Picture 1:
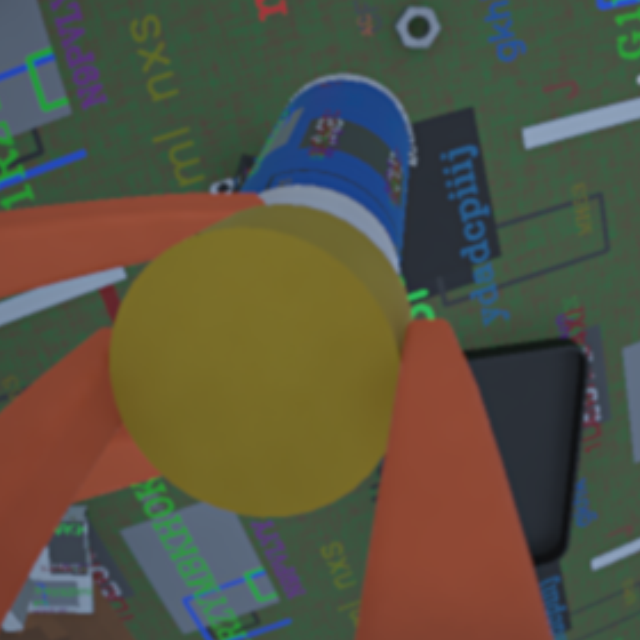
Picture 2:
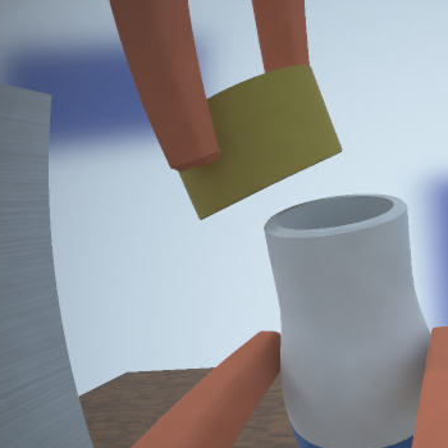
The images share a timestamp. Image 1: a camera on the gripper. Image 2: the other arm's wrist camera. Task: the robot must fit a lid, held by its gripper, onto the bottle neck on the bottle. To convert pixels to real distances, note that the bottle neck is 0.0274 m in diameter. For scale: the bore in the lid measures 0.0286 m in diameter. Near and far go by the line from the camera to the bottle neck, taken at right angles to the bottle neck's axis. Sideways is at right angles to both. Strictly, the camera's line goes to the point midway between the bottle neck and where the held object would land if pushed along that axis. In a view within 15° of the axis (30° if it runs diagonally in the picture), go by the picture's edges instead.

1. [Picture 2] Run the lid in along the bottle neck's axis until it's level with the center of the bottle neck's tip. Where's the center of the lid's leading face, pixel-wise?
[273, 206]

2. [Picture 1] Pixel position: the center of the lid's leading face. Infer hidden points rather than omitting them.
[286, 330]

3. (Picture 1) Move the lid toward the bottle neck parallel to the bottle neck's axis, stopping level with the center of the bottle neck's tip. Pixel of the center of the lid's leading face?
[291, 311]

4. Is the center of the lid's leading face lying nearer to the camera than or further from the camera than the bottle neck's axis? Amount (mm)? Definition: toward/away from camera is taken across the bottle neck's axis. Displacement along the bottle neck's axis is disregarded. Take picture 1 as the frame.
18.6 mm nearer

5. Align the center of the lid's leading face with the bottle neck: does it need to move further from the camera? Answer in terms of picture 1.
Yes

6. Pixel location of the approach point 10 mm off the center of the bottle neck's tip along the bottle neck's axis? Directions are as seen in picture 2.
[328, 158]

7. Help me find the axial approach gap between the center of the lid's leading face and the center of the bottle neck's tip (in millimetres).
4.9

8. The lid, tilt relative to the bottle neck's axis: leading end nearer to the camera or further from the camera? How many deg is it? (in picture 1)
15° further

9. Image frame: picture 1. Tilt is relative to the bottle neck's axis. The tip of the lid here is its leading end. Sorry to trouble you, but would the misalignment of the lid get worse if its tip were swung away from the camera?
Yes

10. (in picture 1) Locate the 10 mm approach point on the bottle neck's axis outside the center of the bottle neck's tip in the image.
[256, 458]

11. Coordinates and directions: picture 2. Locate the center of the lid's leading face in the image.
[270, 183]

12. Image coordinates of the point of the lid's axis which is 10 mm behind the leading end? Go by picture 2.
[252, 141]

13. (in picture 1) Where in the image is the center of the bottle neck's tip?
[267, 414]

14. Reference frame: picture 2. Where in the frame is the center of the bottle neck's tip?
[334, 210]

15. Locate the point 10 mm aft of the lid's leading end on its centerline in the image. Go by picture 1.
[269, 354]

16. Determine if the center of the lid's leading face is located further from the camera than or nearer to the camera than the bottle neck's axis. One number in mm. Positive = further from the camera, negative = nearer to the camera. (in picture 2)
14.3

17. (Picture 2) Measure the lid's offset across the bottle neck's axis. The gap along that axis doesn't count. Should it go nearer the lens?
Yes
